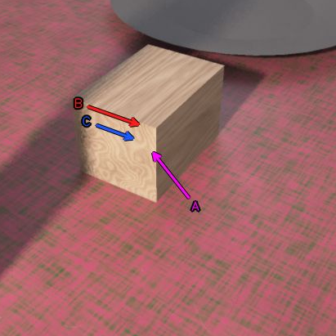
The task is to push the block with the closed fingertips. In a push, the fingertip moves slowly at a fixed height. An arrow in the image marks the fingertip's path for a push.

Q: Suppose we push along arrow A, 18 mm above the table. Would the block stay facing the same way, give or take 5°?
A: No
